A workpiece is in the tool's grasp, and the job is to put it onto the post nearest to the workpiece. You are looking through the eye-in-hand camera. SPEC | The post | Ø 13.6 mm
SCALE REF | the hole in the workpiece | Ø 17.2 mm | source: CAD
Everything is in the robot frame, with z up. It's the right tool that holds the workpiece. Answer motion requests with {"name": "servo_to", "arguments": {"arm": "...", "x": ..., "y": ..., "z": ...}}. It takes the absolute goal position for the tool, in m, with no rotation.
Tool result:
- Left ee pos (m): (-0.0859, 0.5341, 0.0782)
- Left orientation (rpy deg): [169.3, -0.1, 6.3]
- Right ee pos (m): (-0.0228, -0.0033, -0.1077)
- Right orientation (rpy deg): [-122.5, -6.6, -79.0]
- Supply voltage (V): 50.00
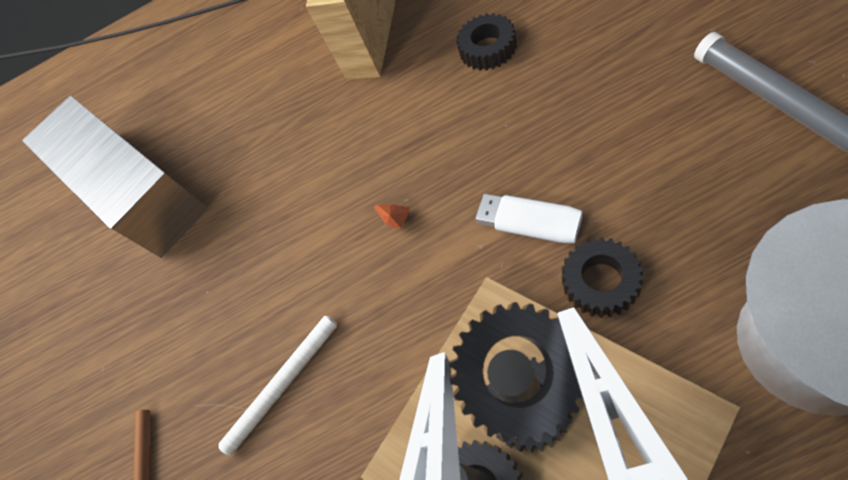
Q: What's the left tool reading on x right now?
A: -0.0859 m

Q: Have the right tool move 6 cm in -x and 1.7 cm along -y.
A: {"name": "servo_to", "arguments": {"arm": "right", "x": -0.0828, "y": -0.0203, "z": -0.1077}}
